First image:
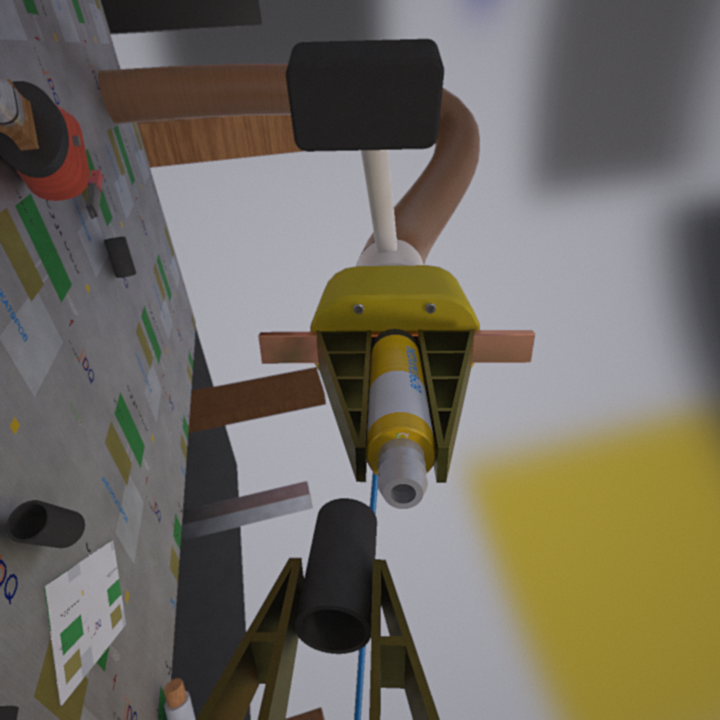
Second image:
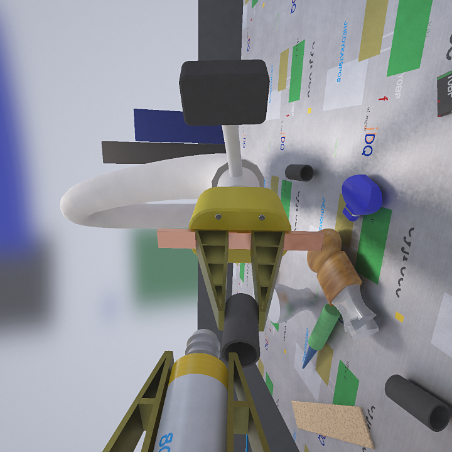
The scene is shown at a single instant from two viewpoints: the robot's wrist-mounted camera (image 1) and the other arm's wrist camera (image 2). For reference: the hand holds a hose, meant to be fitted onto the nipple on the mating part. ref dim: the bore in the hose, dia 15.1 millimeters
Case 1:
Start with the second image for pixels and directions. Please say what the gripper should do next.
Move the hose 16.6 mm left and 9.2 mm closer to the camera. Then guide it straight on.
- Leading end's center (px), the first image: (347, 520)
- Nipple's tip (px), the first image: (403, 493)
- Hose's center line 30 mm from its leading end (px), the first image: (334, 616)
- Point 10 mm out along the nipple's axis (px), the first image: (404, 520)
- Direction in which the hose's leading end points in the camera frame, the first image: [0.07, -0.45, 0.89]
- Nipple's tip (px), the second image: (204, 338)
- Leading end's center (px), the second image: (240, 354)
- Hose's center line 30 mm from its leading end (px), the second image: (241, 310)
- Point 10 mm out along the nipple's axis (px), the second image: (206, 322)
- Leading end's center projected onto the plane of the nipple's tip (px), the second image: (240, 355)
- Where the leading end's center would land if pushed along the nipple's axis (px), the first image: (347, 519)
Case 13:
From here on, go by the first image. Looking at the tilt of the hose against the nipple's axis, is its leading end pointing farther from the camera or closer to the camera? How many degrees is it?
Closer, 1°
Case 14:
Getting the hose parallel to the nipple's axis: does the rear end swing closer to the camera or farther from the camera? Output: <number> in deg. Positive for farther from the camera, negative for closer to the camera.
-1
